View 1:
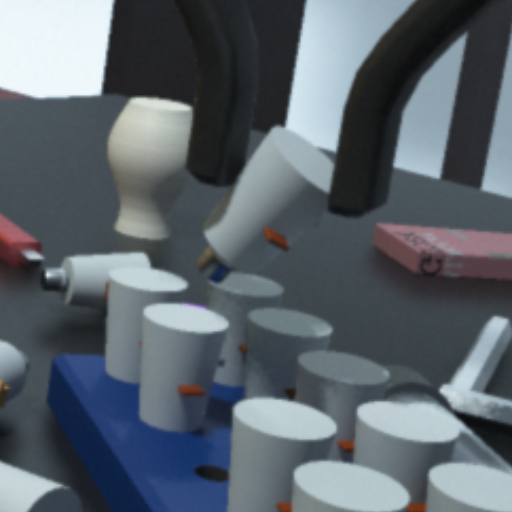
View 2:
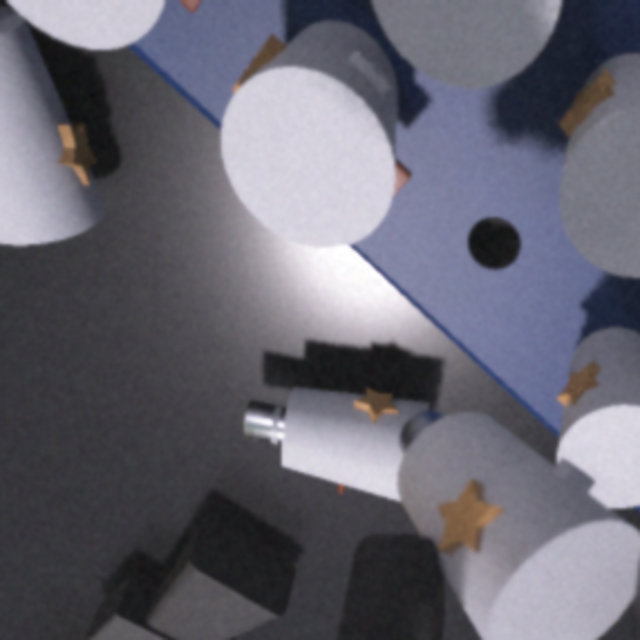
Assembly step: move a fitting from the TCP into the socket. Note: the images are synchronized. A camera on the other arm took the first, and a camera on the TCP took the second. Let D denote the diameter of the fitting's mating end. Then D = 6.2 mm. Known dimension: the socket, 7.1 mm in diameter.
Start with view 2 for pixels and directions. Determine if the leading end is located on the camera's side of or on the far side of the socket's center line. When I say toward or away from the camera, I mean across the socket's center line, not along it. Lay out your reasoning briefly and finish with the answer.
View 2: leading end at [424, 434], socket at [494, 244]
View 1: leading end at [208, 271], socket at [213, 473]
Let g be the gap along the axis, d the offset away from view 2's camera, and s the offset to the right in view 2
s ≈ -5.7 mm
In view 2 it looks 19.6 mm out along the axis: 0.44 g + 0.9 d + 0.05 s = 19.6
In view 1 it looks 35.4 mm out along the axis: 0.92 g - 0.34 d - 0.19 s = 35.4
Solving: g = 38.5 mm, d = 3.3 mm
Answer: Far side
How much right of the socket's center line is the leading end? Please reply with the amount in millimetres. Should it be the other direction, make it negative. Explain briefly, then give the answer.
Leading end at [424, 434], socket at [494, 244]
Gap along the axis ≈ 38.6 mm
Pushed straight in, it lands at [449, 259]
Its miss has a component of 42.5 px left
Scale that way ≈ 7.44 px/mm
Offset = 42.5 / 7.44 = 5.7 mm
Answer: -5.7
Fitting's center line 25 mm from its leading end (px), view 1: [296, 175]
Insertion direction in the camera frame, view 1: [-0.13, 0.97, 0.21]
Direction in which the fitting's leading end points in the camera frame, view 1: [-0.58, 0.70, 0.41]
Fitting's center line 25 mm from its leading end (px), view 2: [548, 575]
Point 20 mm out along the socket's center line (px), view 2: [487, 324]
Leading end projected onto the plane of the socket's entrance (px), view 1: [178, 467]
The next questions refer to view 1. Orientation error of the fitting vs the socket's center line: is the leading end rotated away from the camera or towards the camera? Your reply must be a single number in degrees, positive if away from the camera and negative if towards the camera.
+12
